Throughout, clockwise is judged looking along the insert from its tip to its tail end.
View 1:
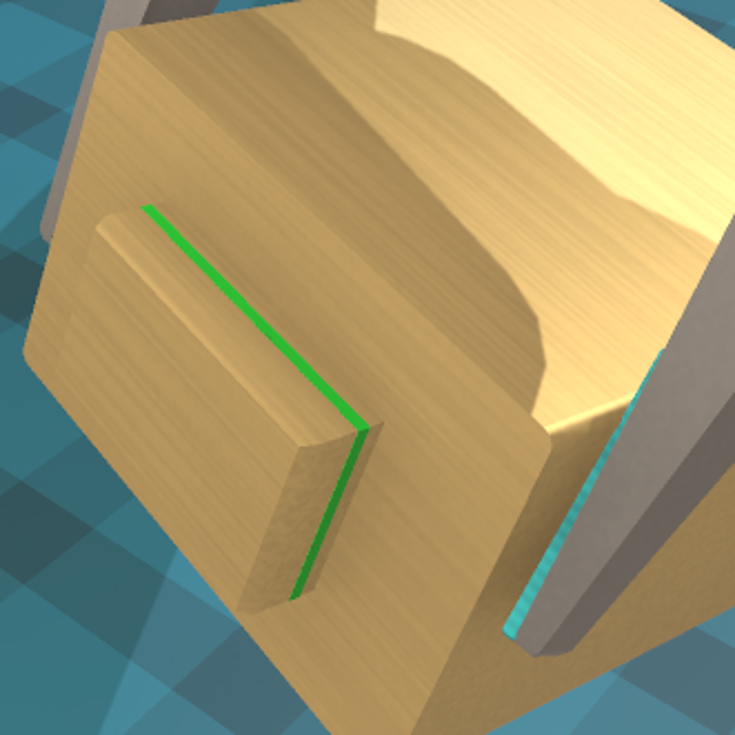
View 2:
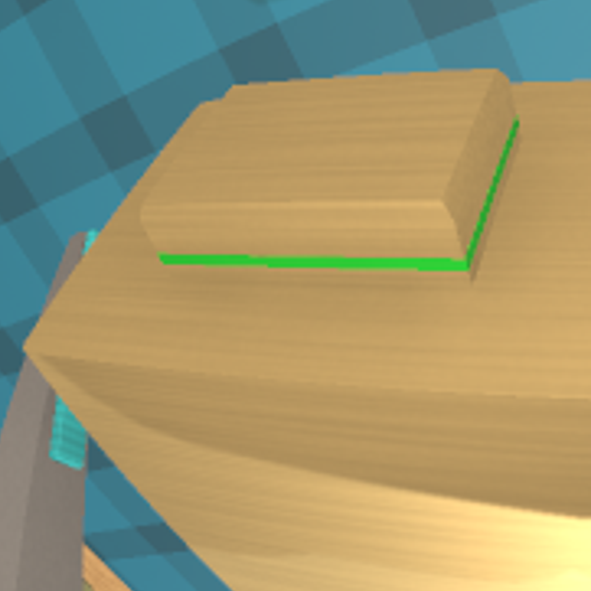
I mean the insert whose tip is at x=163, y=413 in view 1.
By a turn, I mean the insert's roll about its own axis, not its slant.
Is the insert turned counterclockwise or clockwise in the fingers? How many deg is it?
8° clockwise
